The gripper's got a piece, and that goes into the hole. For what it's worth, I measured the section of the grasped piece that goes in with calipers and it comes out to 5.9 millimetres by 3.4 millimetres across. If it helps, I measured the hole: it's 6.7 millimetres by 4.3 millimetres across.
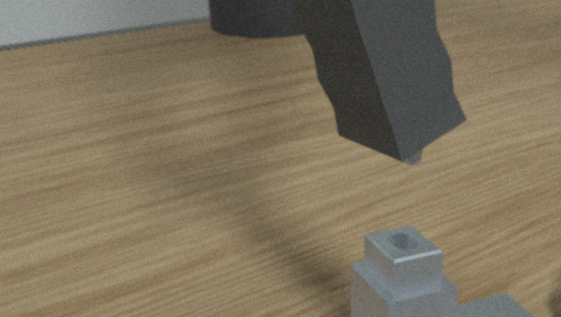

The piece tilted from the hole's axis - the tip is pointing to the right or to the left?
right

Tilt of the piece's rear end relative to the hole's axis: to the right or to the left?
left

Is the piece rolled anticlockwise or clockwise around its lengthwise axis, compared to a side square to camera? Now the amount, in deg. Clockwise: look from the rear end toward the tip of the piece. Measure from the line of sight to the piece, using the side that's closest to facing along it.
anticlockwise, 30°

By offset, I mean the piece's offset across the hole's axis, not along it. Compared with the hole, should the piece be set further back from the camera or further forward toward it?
Further back

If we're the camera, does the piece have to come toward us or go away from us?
away from us

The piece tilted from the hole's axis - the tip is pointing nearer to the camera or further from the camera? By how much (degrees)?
further, 9°

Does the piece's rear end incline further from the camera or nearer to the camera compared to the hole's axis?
nearer

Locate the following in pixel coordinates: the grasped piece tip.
(410, 159)

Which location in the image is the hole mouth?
(402, 241)

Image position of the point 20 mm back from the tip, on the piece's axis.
(372, 40)

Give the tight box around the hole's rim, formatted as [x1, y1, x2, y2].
[387, 233, 418, 249]

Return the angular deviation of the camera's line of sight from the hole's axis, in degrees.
64°

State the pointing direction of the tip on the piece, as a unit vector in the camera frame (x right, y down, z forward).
[0.27, 0.79, 0.55]

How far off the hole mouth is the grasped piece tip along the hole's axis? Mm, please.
18.5 mm

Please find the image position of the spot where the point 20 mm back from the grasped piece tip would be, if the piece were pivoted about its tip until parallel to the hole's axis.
(413, 28)

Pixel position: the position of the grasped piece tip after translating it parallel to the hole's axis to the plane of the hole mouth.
(409, 265)
